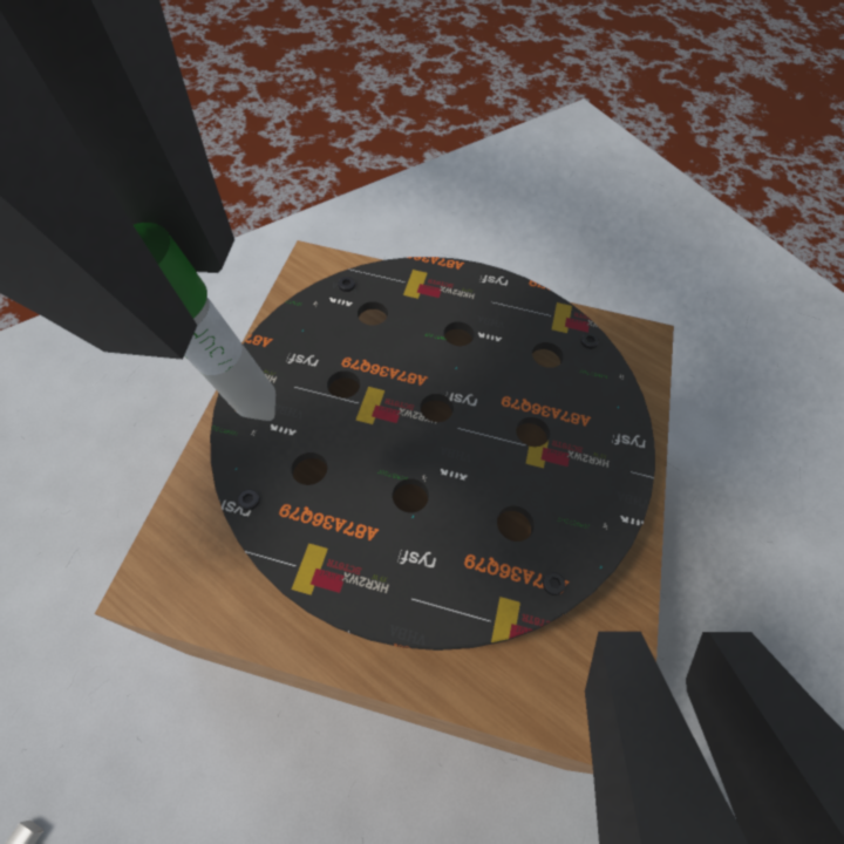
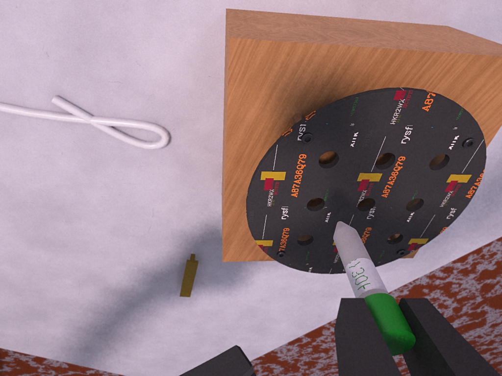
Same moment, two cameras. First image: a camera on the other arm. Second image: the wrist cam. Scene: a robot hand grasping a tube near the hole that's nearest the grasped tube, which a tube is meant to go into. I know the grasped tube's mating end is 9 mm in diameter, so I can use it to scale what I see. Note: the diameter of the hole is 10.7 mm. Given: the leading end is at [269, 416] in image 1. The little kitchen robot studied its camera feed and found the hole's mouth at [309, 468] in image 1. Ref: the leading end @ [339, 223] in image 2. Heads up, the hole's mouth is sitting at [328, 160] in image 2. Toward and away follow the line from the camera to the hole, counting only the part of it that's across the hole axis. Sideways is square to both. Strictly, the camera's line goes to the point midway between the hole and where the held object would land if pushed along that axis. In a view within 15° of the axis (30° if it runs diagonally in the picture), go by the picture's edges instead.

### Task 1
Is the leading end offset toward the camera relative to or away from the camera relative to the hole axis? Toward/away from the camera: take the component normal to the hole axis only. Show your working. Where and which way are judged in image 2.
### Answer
Image 2: leading end at [339, 223], hole at [328, 160]
Image 1: leading end at [269, 416], hole at [309, 468]
Let g be the gap along the axis, d the offset away from image 2's camera, and s the offset to the right in image 2
s ≈ -7.6 mm
In image 2 it looks 24.4 mm out along the axis: 0.62 g + 0.78 d + 0.03 s = 24.4
In image 1 it looks -4.8 mm across the axis (right is positive): 1.0 d + 0.04 s = -4.8
Solving: g = 45.4 mm, d = -4.5 mm
Answer: toward
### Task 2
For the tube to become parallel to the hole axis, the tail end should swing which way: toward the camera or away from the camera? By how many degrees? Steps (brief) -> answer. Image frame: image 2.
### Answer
If it were straight, the tube would be seen about 50° from end-on
It's seen about 39° from end-on
Its tail end leans 50 - 39 = 11° toward the camera, so its leading end points away from the camera
Answer: 11° away
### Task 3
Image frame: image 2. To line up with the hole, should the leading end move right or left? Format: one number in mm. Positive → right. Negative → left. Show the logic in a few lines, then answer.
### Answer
Leading end at [339, 223], hole at [328, 160]
Gap along the axis ≈ 45.1 mm
Pushed straight in, it lands at [312, 160]
Its miss has a component of 15.1 px left
Scale that way ≈ 2.0 px/mm
Offset = 15.1 / 2.0 = 7.6 mm
Answer: +7.6
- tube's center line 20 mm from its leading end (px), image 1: [229, 367]
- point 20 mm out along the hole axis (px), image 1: [299, 436]
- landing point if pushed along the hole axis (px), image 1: [299, 495]
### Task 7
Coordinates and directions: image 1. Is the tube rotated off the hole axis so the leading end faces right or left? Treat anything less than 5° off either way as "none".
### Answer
right
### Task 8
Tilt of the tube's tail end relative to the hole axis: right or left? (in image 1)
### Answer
left
